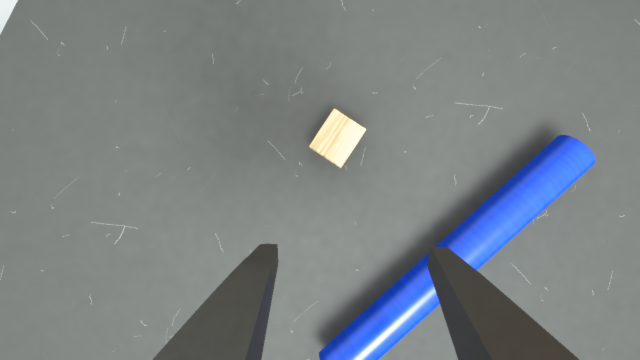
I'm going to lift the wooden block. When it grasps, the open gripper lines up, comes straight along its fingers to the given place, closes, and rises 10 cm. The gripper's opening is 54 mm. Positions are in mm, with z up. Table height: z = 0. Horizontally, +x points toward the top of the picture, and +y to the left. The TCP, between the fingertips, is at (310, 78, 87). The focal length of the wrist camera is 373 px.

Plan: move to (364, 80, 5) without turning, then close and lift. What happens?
It's held firmly, and lifts cleanly.

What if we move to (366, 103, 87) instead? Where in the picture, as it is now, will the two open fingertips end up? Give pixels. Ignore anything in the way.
(207, 98) and (356, 100)
